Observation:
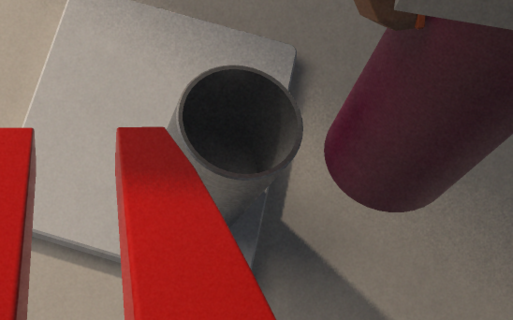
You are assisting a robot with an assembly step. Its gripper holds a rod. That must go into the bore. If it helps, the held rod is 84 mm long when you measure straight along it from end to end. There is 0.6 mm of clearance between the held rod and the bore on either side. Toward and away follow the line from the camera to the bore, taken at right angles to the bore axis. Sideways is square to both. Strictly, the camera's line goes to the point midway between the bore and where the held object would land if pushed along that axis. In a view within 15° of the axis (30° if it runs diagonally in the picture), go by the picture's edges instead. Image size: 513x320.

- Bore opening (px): (240, 120)
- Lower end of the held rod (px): (388, 154)
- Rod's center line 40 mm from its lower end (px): (486, 35)
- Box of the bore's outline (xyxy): [182, 69, 297, 173]
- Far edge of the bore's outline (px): (275, 83)
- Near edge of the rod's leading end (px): (351, 198)
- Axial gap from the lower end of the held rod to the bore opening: 11.8 mm
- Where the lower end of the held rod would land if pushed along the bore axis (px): (360, 176)

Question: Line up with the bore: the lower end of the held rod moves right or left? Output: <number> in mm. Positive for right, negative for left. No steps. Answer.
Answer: -26.3

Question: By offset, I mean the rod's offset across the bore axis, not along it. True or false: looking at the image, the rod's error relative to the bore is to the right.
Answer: True

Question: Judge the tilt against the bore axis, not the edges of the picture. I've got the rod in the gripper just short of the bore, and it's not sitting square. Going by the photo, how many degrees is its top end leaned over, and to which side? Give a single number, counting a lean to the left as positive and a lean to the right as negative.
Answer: 7°
